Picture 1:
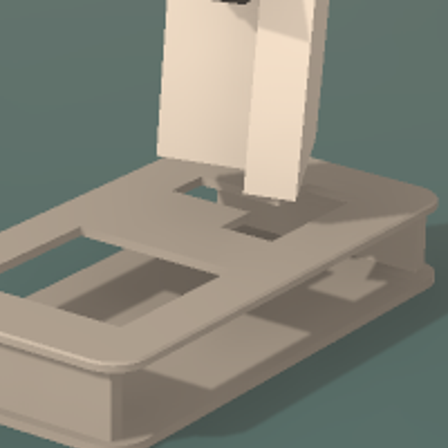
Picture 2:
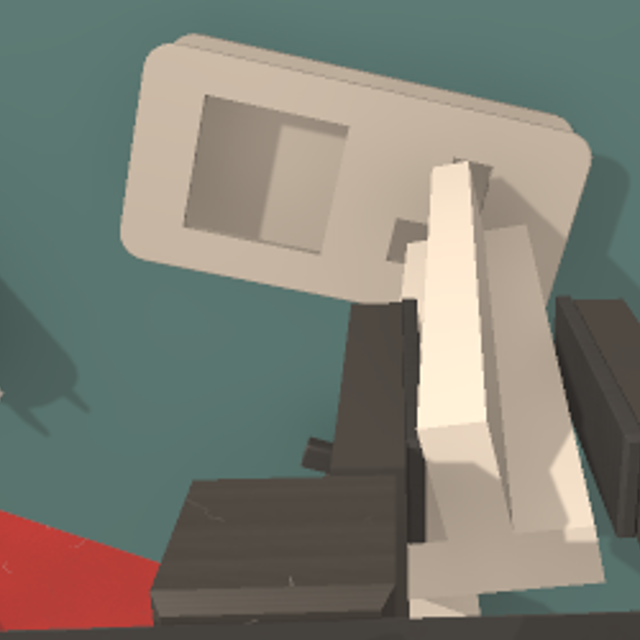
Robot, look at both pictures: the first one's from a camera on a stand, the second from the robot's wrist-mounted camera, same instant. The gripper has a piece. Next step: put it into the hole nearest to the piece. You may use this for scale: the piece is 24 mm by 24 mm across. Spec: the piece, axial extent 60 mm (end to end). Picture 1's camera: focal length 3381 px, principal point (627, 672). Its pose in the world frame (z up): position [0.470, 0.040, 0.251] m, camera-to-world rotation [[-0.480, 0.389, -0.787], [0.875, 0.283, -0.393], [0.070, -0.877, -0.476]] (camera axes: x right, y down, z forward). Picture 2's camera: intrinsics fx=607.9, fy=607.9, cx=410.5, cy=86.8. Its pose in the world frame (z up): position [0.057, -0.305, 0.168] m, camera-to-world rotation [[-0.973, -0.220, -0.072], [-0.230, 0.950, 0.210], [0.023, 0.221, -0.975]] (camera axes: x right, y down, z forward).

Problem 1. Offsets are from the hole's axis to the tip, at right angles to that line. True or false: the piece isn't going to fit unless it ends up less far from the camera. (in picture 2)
False

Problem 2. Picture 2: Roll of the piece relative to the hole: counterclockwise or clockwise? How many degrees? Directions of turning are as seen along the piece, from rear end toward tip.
26° counterclockwise

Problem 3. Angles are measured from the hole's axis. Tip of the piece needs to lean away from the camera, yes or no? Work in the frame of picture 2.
Yes

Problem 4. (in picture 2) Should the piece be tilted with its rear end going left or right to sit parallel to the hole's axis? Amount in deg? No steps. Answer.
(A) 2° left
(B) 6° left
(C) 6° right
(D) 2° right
C

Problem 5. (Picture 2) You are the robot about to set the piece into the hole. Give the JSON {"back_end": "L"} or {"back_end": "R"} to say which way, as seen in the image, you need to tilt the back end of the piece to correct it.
{"back_end": "R"}
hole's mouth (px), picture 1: (250, 201)
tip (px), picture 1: (233, 157)
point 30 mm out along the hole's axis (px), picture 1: (254, 24)
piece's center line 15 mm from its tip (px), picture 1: (240, 73)
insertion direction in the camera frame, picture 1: [-0.07, 0.88, 0.48]
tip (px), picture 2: (462, 218)
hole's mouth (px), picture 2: (458, 218)
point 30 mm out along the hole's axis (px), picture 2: (477, 298)
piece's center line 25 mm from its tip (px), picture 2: (465, 300)
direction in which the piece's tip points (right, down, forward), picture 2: [0.06, -0.31, 0.95]
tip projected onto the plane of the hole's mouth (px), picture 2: (459, 204)
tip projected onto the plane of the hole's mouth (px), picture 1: (232, 197)

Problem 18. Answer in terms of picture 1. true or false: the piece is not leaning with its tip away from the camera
false

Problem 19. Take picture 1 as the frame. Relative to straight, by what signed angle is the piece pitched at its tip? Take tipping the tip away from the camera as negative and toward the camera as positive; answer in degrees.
-6°
